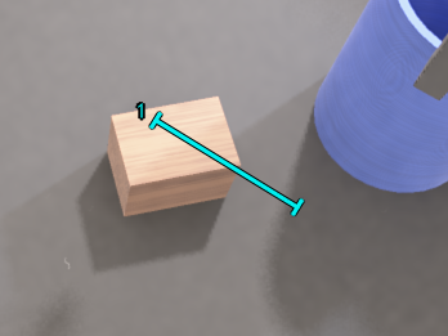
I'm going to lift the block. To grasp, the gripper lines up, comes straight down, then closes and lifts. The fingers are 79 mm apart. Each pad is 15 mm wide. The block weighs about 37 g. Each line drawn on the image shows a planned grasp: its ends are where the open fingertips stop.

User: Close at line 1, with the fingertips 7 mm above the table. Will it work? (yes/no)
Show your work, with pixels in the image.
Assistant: Open fingertips: (155, 120) and (297, 207)
Way in: clear.
The fingers overlap it by 28 mm from their tips.
They meet a corner or a slope.
That's too steep for friction to hold.
Answer: no
